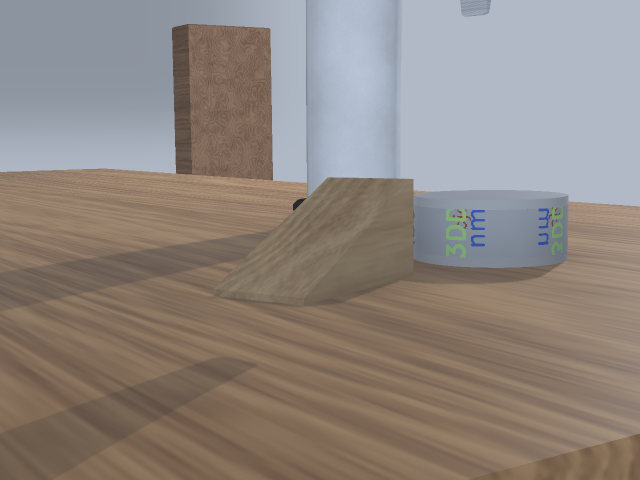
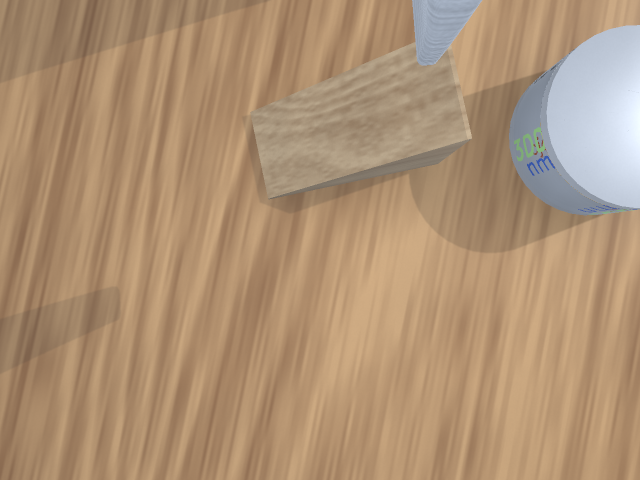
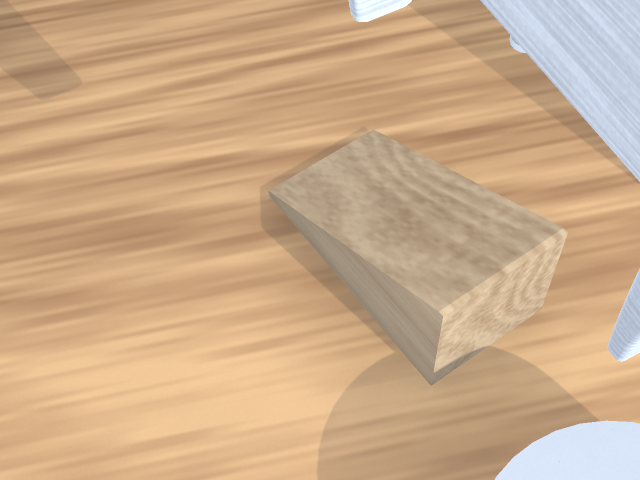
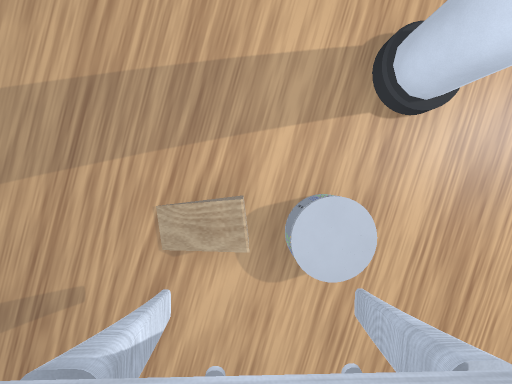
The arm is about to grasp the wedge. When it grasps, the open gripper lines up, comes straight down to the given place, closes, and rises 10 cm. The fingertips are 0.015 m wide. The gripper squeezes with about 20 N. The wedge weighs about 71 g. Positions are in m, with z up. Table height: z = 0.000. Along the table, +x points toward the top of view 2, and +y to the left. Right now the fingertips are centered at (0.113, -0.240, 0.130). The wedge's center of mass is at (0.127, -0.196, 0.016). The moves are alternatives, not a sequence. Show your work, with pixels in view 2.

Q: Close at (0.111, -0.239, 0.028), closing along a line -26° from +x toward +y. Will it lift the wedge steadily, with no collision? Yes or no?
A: Open fingertips: (423, 240) and (508, 62)
Their height above the table: 0.028 m
Way in: clear.
The fingers overlap it by 0.020 m from their tips.
They only catch its edge, so the first finger pushes it aside.
Answer: No

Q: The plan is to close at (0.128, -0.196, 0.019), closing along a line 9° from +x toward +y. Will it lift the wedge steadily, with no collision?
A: Open fingertips: (359, 29) and (390, 215)
Their height above the table: 0.019 m
Way in: clear.
The fingers overlap it by 0.018 m from their tips.
Width at the pads: 0.048 m
Once gripped, the pads press on it head-on.
Weight: about 71 g
Center of mass: (373, 124), 0.001 m horizontally from the middle of where it's gripped
The pads can hold that.
Answer: Yes
